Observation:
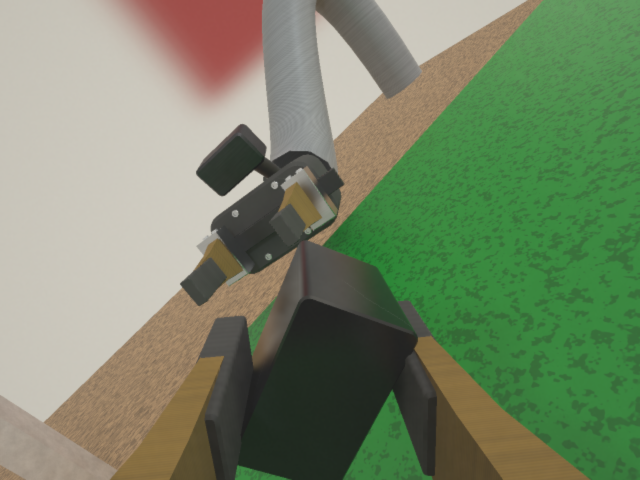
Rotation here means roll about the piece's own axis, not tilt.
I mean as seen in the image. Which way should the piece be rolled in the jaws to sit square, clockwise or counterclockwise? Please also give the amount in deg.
counterclockwise, 26.7 deg
